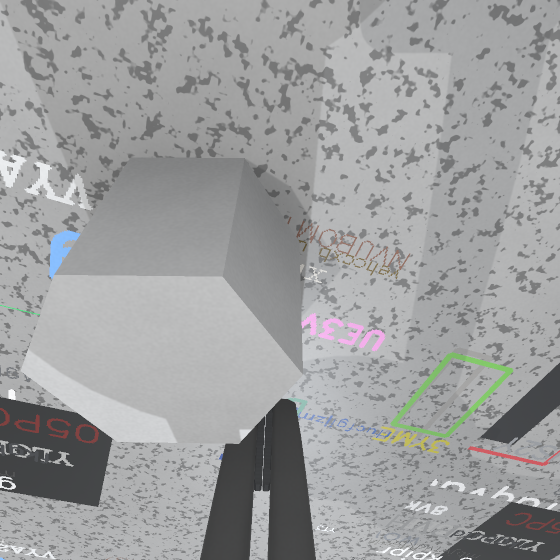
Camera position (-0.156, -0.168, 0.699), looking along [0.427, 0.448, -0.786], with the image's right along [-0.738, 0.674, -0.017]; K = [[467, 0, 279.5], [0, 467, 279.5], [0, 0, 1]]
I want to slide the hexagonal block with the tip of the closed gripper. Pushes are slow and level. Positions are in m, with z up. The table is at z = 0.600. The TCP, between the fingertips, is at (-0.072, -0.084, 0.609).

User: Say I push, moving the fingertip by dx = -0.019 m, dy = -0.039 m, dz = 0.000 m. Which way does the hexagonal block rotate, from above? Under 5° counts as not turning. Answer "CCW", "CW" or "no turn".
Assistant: no turn
